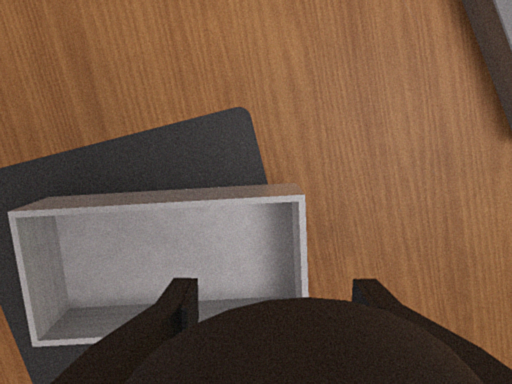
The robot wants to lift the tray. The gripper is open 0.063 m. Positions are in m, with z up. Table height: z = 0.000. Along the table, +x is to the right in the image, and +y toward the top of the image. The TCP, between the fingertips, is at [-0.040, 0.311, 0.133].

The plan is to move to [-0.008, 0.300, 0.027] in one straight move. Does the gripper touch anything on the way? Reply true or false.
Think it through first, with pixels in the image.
Path of the gripper's tip: [275, 298] to [310, 242]
Height above the table: 0.133 m to 0.027 m
Nothing is in the way.
Answer: false
